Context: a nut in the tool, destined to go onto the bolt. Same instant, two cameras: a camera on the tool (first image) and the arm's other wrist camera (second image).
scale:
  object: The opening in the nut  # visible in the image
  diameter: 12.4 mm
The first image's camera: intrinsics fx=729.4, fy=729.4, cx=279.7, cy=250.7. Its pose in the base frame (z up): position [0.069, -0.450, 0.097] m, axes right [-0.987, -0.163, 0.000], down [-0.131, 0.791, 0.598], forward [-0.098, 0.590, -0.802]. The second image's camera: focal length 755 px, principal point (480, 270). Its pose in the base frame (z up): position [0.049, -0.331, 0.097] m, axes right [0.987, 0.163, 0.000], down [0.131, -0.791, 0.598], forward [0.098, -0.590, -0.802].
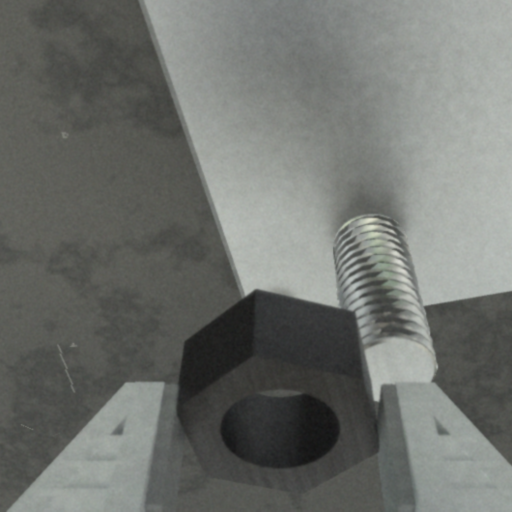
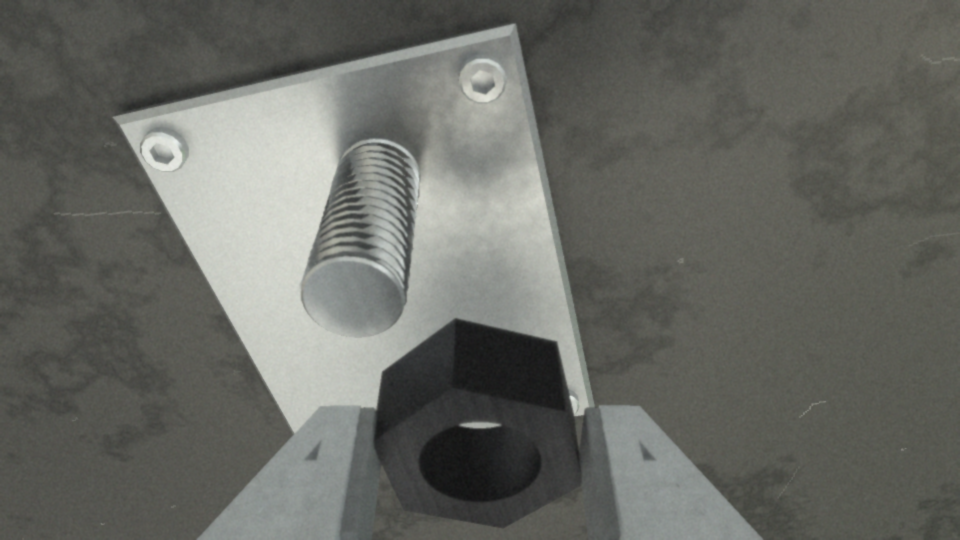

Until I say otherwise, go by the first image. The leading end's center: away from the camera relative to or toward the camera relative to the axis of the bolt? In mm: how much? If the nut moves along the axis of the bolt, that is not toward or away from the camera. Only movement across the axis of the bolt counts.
Toward, 9.7 mm

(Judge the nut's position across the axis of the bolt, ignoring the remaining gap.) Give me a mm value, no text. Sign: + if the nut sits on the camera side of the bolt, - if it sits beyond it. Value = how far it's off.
9.7

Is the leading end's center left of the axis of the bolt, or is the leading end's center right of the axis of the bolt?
Left

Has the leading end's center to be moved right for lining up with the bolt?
Yes

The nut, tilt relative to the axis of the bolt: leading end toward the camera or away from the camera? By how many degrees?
0 degrees

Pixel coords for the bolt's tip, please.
(391, 373)

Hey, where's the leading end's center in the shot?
(280, 359)

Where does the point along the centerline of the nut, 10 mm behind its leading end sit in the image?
(280, 429)

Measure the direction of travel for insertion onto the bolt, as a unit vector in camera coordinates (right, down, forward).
[0.00, -0.60, 0.80]

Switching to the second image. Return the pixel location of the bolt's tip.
(352, 300)

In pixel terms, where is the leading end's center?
(480, 390)

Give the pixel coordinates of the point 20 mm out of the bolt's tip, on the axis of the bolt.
(322, 441)

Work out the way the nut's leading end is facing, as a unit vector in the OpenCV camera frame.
[0.00, -0.60, 0.80]

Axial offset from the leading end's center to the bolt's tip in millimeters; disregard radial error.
5.8 mm

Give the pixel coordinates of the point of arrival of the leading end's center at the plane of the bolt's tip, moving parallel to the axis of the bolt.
(480, 354)

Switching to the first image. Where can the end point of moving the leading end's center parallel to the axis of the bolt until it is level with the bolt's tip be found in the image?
(280, 325)

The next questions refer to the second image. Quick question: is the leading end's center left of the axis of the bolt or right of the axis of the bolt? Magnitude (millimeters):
Right, 15.0 mm

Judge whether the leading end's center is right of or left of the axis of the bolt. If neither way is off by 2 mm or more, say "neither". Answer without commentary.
Right
